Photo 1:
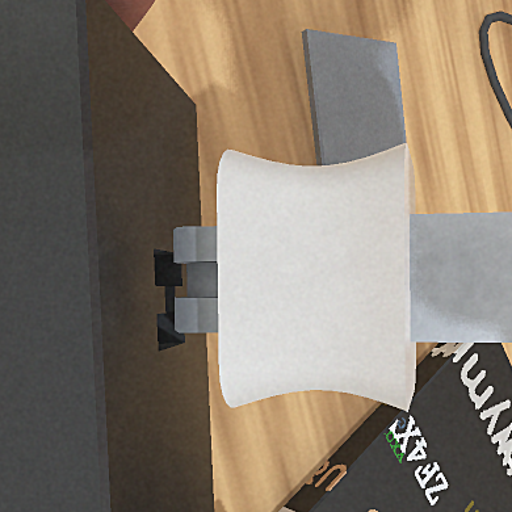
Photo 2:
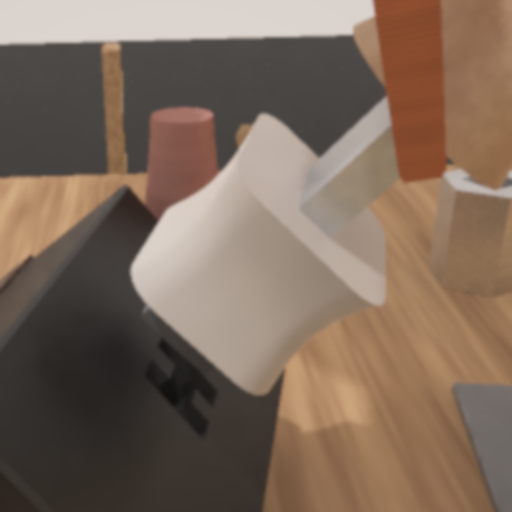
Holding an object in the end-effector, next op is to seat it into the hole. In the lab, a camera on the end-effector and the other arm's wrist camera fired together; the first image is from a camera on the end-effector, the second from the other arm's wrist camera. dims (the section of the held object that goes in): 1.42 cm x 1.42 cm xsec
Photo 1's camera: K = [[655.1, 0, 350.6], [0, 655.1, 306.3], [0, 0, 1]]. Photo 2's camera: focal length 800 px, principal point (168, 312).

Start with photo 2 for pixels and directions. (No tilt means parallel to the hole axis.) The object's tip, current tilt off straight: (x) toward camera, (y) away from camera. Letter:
y
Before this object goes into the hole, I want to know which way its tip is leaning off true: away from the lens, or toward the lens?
Away from the lens
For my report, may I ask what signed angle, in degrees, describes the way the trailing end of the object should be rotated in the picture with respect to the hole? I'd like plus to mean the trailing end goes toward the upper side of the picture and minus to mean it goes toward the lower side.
-6.9°
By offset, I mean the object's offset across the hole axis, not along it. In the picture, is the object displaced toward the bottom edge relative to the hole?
No
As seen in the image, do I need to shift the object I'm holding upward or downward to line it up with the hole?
downward
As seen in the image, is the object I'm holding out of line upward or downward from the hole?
upward
